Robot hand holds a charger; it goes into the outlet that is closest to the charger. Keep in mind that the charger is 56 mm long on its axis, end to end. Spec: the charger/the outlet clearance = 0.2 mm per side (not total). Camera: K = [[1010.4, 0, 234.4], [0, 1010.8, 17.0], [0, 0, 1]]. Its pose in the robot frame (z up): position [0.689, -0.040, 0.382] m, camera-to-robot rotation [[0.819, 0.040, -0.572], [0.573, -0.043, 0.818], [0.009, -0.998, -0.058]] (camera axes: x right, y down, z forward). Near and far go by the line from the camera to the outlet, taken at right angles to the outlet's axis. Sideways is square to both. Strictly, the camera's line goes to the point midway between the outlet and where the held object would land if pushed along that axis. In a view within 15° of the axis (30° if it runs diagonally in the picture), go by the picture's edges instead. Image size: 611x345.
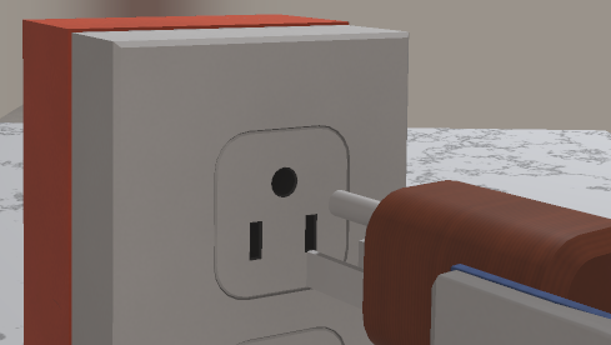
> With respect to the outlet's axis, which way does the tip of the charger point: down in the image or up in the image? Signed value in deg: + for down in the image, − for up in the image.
4
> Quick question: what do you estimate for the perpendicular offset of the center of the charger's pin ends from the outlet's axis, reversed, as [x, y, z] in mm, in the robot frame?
[0.0, 0.0, -0.1]
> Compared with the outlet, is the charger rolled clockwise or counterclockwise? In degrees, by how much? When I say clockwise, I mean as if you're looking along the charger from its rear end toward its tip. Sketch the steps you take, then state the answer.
Across its tip, its midline runs from (334, 278) to (336, 189)
Matched to the outlet, that would run from (334, 277) to (336, 189)
So it's rolled about 0°
So: 0°
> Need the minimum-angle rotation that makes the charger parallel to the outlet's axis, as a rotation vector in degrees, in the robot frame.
[0, -1, -9]
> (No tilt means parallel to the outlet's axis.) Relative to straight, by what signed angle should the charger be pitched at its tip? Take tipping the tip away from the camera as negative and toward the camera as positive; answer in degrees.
-9°
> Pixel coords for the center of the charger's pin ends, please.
(335, 234)
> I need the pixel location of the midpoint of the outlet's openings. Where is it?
(284, 211)
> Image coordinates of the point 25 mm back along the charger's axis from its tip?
(439, 269)
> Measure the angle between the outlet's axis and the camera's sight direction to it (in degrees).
33°
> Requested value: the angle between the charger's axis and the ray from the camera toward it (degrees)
45°
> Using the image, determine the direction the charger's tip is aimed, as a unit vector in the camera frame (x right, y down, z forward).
[-0.60, -0.06, 0.80]
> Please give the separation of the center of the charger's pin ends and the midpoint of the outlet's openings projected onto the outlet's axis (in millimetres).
18.5 mm
